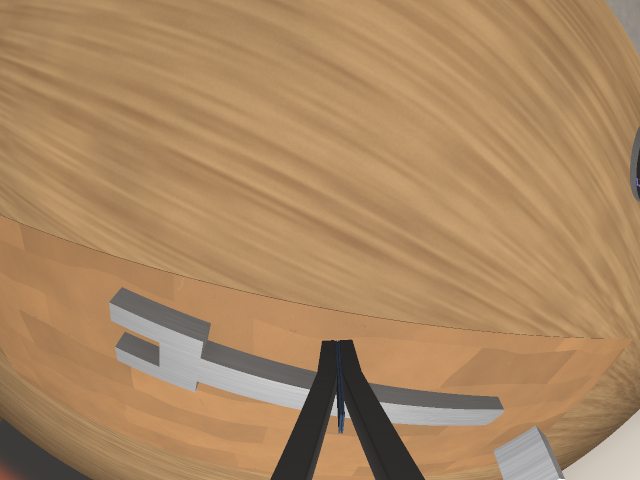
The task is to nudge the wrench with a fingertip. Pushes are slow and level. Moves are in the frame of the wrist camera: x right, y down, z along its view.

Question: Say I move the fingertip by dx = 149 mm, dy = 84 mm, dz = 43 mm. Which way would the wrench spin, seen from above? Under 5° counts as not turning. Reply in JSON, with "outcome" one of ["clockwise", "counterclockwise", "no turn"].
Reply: {"outcome": "no turn"}

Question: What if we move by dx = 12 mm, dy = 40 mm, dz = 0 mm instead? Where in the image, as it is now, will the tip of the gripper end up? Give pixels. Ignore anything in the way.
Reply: [360, 423]

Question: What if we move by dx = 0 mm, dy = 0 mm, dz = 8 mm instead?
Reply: [335, 345]

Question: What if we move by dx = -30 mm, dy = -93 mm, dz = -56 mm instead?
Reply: [234, 69]
